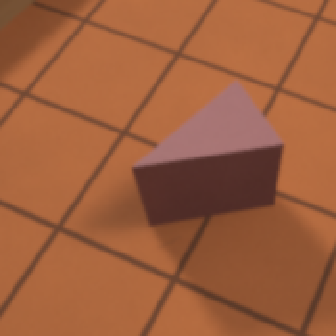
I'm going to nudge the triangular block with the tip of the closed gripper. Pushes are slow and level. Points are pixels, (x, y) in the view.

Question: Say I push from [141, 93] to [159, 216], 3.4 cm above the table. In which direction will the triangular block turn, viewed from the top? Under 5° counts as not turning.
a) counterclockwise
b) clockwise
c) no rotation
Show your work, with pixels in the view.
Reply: In the view, it goes mostly down.
The center of mass is at [219, 163]. Projected to the push's height, it's at [219, 142].
The push's line passes left of the center of mass.
Pushing down, left of the center of mass, turns it counterclockwise.
Answer: a
